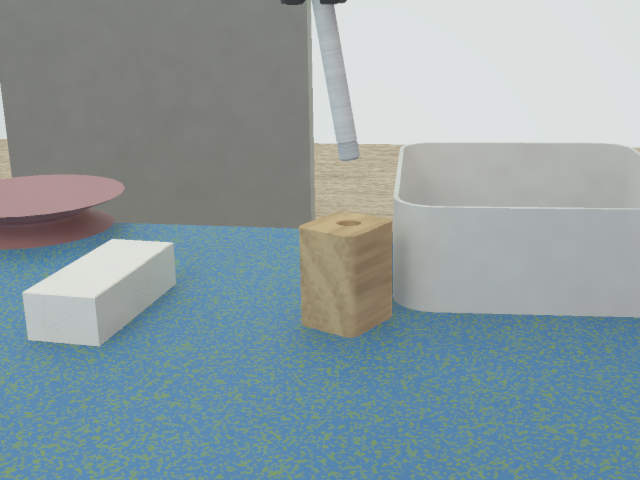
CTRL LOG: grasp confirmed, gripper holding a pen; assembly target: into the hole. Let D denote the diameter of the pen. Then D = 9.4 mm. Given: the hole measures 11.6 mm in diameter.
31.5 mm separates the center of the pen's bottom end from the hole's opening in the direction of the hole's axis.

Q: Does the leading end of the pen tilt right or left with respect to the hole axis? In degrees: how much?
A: Right, 9°
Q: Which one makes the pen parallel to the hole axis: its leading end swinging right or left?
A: Left
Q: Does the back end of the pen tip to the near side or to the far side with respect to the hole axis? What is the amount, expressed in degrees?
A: Far side, 3°
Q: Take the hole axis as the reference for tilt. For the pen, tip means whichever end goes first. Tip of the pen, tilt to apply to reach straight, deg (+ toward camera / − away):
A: -3°
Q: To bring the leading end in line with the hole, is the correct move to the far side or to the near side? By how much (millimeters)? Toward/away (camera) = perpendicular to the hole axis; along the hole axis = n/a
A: Far side, 7 mm
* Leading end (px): [350, 159]
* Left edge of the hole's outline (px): [336, 222]
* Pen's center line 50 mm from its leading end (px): [330, 48]
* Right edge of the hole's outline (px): [361, 222]
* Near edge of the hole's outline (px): [348, 225]
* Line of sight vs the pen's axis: 82°
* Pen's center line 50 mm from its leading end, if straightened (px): [349, 46]
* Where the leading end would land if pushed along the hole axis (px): [350, 226]
